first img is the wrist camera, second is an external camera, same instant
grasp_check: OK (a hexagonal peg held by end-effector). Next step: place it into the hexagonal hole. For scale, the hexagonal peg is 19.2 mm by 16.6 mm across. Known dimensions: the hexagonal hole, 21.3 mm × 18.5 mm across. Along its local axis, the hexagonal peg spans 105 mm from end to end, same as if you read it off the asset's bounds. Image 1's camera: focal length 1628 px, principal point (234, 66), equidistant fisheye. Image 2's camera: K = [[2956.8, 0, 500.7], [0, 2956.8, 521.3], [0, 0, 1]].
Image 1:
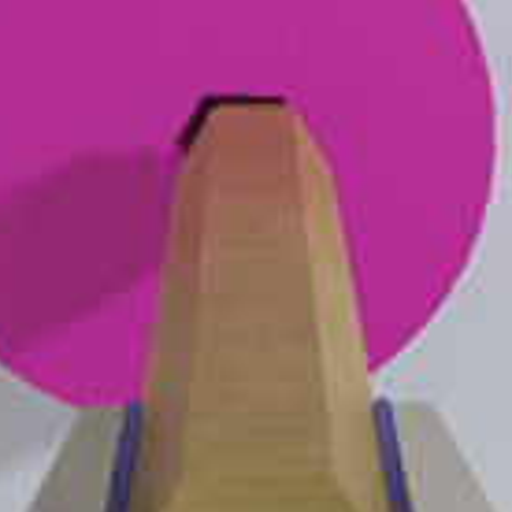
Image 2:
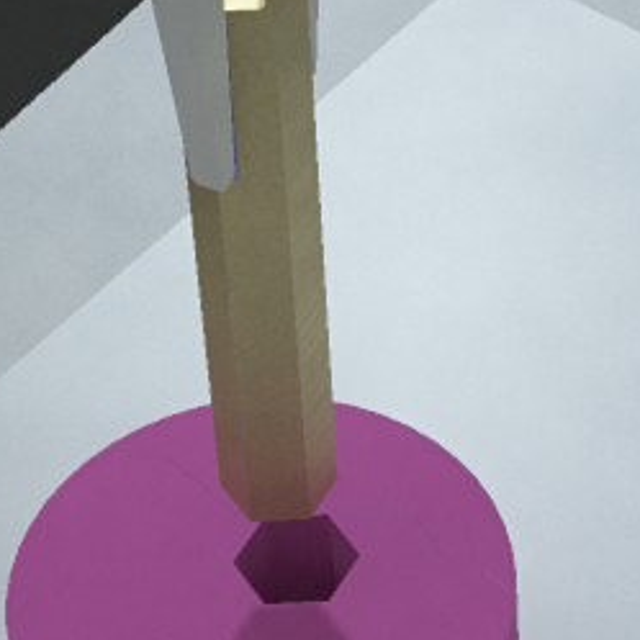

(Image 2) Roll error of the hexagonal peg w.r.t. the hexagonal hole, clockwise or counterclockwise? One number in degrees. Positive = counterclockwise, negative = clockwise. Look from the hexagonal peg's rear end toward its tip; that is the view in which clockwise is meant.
2
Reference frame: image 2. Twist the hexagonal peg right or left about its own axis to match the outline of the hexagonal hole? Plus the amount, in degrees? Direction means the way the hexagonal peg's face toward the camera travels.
left, 2°
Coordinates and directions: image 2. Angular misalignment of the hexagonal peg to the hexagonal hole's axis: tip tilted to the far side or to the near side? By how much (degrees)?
near side, 1°
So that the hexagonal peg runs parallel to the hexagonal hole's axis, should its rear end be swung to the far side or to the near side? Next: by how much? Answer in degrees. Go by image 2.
near side, 1°
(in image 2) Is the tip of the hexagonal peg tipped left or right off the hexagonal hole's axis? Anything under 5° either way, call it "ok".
ok
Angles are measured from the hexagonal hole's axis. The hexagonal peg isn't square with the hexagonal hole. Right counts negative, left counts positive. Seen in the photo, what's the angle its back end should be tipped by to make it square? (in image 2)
2°
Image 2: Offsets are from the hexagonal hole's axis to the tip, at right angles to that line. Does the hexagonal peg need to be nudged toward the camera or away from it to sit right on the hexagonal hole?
Toward it
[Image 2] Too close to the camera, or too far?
Too far.
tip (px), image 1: (254, 170)
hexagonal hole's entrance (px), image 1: (242, 162)
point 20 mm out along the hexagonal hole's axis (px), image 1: (235, 201)
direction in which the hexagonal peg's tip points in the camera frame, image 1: [0.01, -0.20, 0.98]
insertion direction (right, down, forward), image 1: [0.04, -0.19, 0.98]
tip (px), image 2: (278, 481)
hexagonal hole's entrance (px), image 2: (296, 558)
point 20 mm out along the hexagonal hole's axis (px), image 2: (286, 481)
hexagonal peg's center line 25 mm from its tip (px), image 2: (269, 375)
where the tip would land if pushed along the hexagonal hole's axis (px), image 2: (287, 543)
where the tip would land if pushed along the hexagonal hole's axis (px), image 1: (257, 140)
